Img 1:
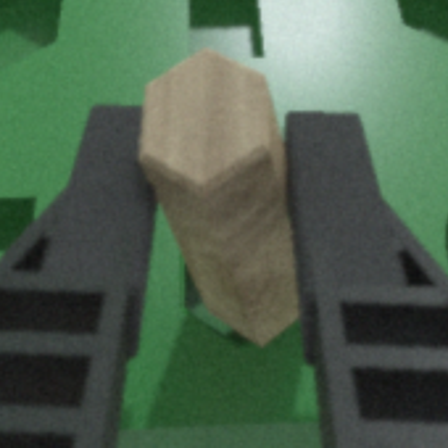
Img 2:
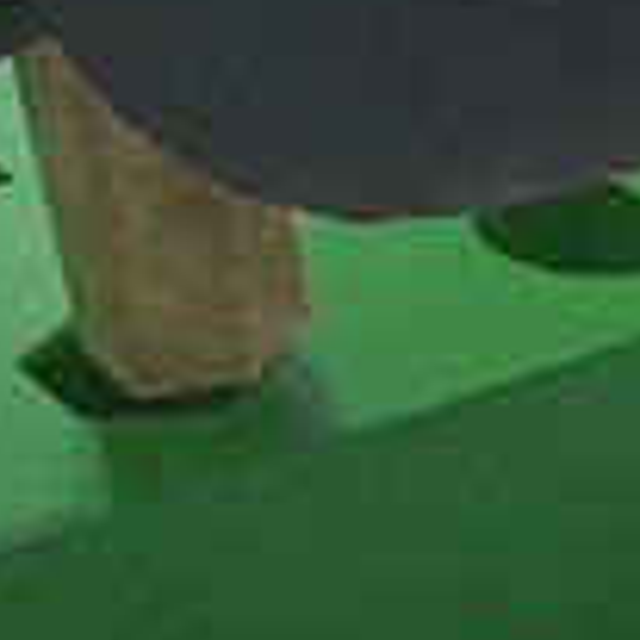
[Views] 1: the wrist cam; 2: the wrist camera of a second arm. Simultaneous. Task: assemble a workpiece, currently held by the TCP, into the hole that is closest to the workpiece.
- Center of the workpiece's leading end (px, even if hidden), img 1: (259, 274)
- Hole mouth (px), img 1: (237, 266)
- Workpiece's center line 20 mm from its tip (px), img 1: (236, 207)
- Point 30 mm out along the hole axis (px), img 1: (241, 153)
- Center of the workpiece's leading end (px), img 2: (197, 339)
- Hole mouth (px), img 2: (148, 359)
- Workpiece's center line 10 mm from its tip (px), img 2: (171, 219)
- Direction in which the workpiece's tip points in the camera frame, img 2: [0.11, 0.82, 0.56]
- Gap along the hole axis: 1.4 mm
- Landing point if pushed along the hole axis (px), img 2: (197, 356)
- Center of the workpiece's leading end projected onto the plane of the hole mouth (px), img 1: (259, 279)

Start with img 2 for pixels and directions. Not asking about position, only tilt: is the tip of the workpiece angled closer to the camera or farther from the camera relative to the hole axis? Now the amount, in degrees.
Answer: 6° farther

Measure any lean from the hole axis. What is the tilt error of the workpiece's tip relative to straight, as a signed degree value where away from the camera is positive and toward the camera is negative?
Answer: +6°

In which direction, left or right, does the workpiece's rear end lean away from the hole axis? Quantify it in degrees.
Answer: 9° left

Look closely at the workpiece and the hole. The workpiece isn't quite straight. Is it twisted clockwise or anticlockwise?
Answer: clockwise

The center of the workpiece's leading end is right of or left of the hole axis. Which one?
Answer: Right

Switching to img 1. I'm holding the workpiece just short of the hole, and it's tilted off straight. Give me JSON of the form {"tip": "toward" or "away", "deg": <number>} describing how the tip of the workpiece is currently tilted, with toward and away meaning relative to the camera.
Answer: {"tip": "away", "deg": 2}

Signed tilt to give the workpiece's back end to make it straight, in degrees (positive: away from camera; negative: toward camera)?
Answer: +2°
